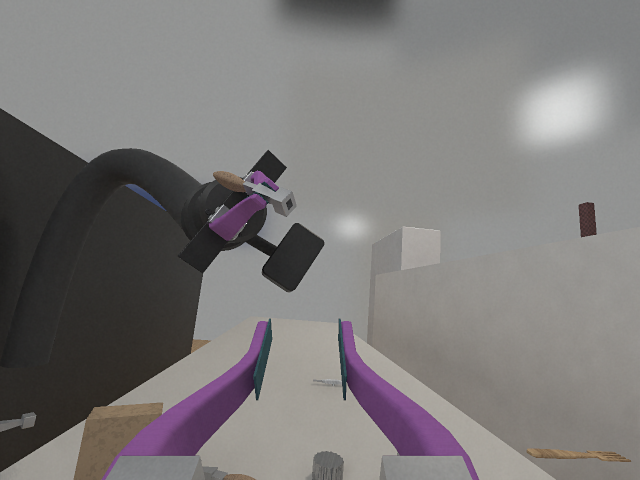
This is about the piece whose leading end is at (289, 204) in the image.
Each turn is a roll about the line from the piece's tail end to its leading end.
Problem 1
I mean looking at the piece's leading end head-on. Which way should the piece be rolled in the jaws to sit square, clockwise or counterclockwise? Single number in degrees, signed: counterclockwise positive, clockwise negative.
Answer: 9.8

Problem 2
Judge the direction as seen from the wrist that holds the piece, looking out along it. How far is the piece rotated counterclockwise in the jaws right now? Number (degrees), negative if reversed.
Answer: 9.8
